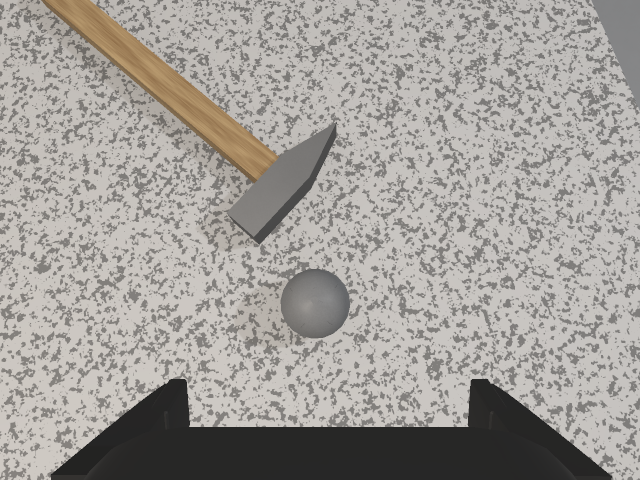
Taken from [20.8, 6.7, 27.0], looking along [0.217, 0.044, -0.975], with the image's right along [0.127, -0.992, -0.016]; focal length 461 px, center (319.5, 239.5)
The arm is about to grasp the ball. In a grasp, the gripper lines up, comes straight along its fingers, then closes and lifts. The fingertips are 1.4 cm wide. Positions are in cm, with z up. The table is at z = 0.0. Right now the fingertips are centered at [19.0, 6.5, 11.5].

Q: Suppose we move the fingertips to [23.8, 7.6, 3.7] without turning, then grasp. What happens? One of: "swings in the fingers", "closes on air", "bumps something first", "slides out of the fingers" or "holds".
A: slides out of the fingers

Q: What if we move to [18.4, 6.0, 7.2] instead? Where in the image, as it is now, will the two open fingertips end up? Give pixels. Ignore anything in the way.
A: [227, 406] and [447, 406]

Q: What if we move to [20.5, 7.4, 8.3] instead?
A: [196, 350] and [422, 349]
